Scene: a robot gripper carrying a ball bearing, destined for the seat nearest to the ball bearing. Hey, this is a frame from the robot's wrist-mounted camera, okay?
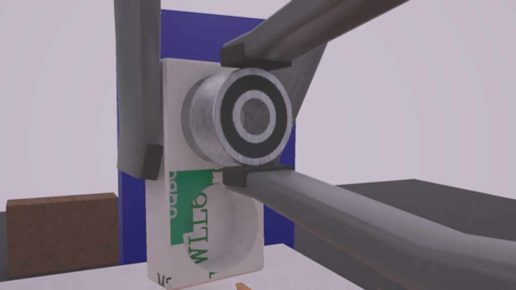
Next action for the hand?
It's lined up and straight, so push it straight in.
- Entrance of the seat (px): x=220, y=119
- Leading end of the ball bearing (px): x=230, y=118
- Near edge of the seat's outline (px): x=180, y=122
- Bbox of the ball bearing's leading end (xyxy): [189, 72, 266, 164]
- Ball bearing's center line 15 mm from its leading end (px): x=251, y=116
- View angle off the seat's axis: 33°
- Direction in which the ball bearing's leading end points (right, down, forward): [-0.60, -0.01, 0.80]
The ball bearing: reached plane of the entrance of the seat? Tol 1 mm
No
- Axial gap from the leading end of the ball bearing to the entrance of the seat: 7.4 mm
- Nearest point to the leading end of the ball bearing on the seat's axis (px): x=230, y=118
